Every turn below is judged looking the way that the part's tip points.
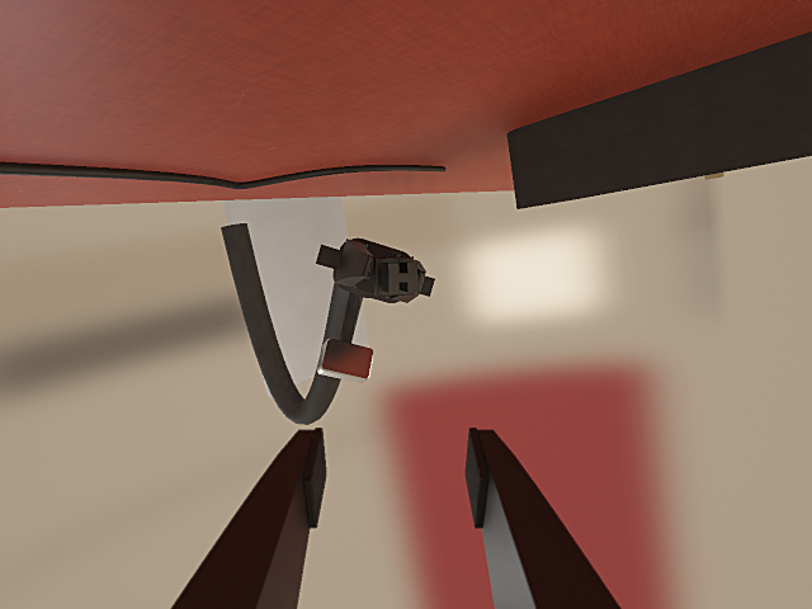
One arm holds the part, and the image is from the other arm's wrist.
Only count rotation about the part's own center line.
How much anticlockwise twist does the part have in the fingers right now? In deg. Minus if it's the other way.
-18
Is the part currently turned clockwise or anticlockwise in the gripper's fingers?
Clockwise
